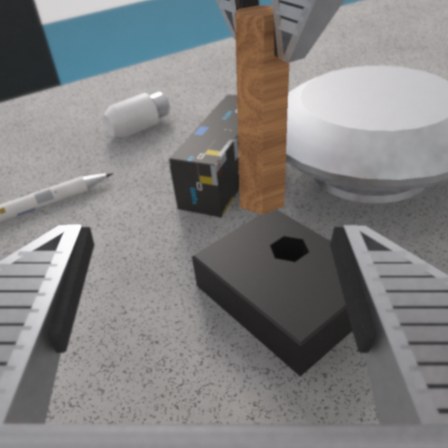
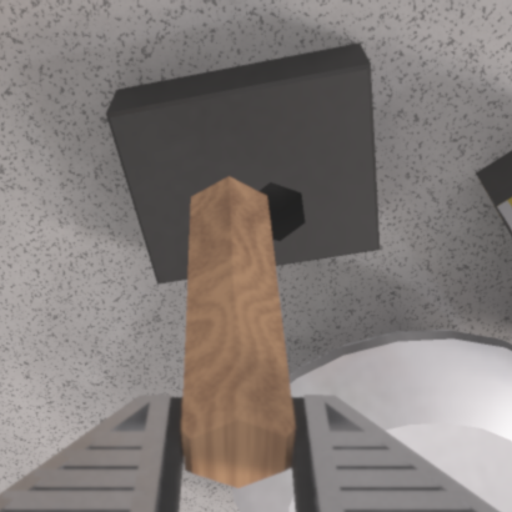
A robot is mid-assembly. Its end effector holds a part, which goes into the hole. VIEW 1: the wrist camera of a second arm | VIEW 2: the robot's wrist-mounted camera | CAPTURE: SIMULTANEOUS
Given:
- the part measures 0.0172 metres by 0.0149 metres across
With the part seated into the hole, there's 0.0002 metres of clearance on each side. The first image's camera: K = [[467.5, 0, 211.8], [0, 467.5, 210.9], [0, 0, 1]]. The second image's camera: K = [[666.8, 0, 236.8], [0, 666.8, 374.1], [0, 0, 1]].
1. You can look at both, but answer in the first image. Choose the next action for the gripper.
Swing the part's tail end 2.4 deg left and 3.9 deg toward the camera, pivoting on its tip. Turn it 10.3 deg counterclockwise, as seen from its tail end. Move the part 10.1 mm right and 20.8 mm away from the camera. Then push it straight in.
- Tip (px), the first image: [261, 202]
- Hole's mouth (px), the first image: [289, 248]
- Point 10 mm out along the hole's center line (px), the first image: [289, 230]
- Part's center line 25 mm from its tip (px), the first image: [261, 136]
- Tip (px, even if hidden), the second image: [229, 213]
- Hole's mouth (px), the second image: [275, 212]
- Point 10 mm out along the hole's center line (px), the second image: [276, 230]
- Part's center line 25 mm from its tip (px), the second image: [232, 288]
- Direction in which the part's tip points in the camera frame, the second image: [-0.03, -0.70, 0.72]
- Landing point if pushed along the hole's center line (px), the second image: [231, 138]
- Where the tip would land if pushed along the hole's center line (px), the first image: [265, 284]
